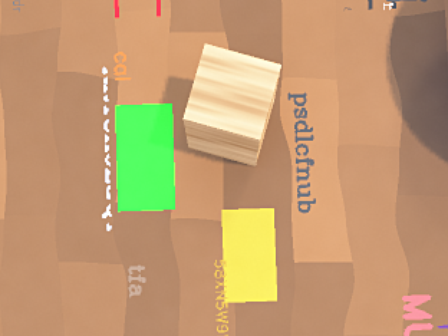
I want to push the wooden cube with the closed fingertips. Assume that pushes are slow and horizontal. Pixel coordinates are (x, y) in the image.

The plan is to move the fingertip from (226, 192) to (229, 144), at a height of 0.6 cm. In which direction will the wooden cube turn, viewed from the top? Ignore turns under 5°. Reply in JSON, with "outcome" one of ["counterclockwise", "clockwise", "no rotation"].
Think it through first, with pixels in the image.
In the image, it goes mostly up.
The center of mass is at (231, 109). Projected to the push's height, it's at (231, 119).
The push's line passes through the center of mass.
Pushing up, through the center of mass, slides it with almost no turn.
Answer: {"outcome": "no rotation"}
